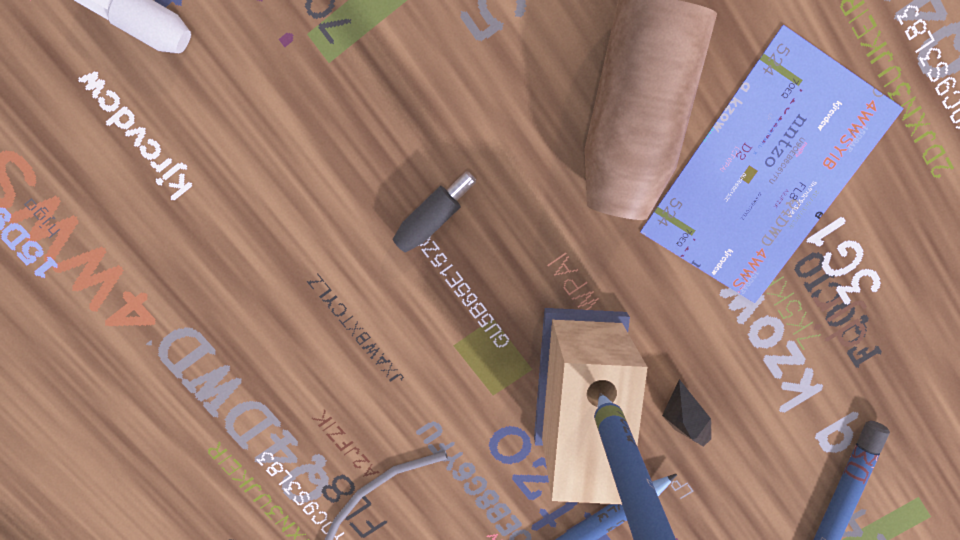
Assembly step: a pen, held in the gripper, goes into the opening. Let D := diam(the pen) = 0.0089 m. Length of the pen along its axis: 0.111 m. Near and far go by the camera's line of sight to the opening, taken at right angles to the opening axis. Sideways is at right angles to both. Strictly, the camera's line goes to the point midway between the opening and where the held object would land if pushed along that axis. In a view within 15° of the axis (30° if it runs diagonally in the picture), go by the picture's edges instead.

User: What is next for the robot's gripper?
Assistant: It's lined up and straight, so guide it straight in.
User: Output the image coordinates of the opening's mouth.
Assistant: (601, 393)
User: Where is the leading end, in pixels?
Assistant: (600, 394)
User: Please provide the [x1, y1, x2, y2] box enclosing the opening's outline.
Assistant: [586, 379, 617, 407]
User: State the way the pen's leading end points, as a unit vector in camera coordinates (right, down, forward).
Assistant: [0.01, -0.27, 0.96]
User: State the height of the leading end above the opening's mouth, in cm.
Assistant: 0.02 cm
